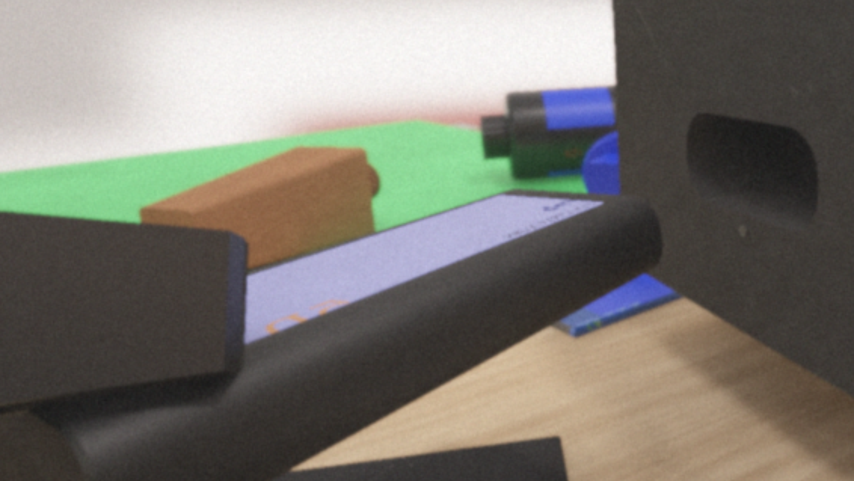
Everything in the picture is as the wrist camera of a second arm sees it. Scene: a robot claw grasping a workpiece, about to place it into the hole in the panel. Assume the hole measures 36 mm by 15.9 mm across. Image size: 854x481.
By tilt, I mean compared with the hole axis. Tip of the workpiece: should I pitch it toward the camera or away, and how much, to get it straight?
Toward, 27°

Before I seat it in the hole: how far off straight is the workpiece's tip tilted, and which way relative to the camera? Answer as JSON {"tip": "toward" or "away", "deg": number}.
{"tip": "away", "deg": 27}

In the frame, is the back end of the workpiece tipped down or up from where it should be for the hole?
down

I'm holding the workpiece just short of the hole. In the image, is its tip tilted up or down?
Up

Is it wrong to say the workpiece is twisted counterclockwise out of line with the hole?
No

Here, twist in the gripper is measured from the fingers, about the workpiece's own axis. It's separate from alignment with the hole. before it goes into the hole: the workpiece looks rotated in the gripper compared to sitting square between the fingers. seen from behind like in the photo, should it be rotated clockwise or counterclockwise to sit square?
counterclockwise

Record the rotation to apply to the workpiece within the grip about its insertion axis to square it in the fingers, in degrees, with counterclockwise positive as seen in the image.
+34°

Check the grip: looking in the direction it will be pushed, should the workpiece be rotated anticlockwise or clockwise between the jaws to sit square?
It should be rotated anticlockwise between the jaws.

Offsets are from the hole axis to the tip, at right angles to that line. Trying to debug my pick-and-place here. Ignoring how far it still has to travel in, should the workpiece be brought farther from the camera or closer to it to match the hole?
Closer

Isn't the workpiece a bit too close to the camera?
No

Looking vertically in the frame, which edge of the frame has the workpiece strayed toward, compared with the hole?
The bottom edge

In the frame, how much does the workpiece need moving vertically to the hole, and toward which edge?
5 mm, toward the top edge
